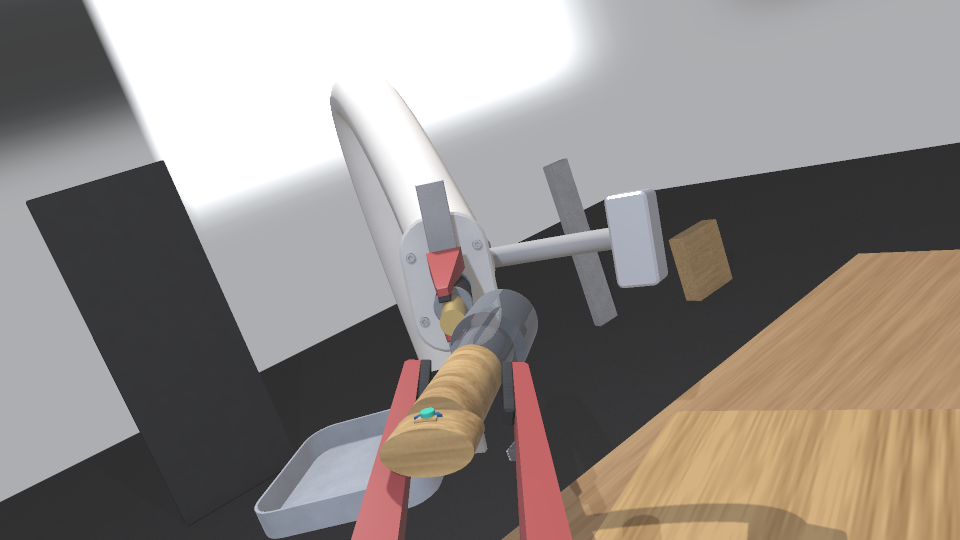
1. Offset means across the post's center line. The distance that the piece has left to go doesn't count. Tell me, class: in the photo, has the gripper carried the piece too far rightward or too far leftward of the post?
It has carried it too far rightward.

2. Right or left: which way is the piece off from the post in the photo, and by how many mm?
Right, 15 mm

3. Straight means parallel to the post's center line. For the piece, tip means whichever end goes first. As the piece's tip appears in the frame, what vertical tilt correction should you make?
Tip tilted down

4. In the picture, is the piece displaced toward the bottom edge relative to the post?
No

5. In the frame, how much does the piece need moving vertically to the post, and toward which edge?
5 mm, toward the bottom edge

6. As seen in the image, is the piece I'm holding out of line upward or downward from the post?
upward

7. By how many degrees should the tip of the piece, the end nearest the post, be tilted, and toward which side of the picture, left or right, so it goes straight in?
13.8° to the left

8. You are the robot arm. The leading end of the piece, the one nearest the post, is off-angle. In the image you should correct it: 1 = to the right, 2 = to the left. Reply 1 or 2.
2

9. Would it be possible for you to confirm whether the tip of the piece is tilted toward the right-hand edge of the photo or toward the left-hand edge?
It is tilted toward the right-hand edge.
